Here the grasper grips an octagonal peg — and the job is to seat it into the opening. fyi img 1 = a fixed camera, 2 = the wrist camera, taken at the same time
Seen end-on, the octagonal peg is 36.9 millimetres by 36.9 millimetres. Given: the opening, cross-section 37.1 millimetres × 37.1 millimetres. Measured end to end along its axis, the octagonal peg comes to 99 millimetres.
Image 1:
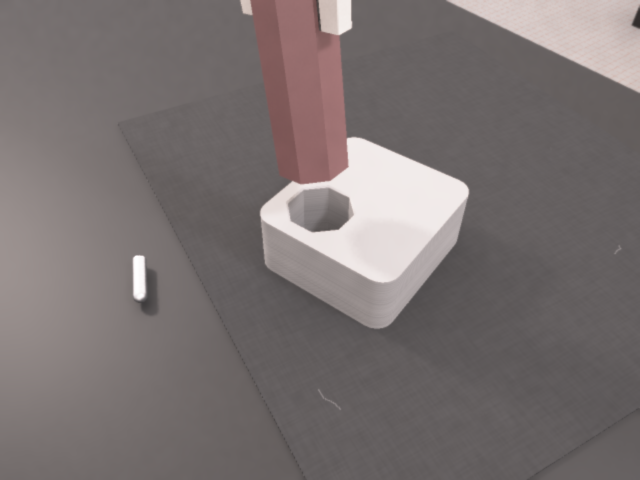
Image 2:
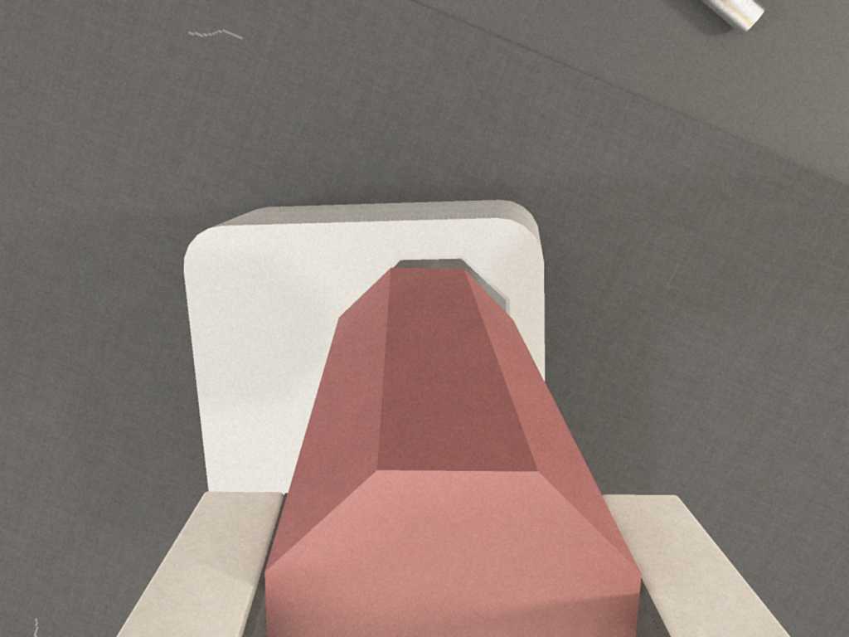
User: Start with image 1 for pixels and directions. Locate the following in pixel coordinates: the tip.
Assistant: (313, 163)

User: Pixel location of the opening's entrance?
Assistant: (320, 207)

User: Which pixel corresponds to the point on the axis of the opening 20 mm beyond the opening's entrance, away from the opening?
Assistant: (320, 181)

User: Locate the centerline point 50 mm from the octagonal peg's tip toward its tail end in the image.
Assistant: (302, 76)

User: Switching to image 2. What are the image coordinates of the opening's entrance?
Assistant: (433, 331)

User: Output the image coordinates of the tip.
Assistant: (425, 353)

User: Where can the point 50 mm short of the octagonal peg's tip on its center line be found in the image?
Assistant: (434, 446)

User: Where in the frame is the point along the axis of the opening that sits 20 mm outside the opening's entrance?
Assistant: (425, 354)

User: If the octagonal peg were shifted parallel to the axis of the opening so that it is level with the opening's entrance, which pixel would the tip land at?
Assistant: (439, 314)

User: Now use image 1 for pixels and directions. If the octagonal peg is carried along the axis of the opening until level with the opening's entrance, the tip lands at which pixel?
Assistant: (313, 210)

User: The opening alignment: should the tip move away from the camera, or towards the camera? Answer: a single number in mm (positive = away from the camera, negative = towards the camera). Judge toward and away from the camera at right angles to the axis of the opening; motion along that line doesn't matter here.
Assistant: 2.6

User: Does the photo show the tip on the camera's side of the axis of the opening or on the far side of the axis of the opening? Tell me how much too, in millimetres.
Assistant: Camera's side, 2.6 mm

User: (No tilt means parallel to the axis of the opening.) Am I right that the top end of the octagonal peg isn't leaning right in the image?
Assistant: Yes

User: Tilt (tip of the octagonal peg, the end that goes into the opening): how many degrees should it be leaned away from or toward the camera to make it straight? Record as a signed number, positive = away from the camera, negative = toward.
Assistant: 5.0°
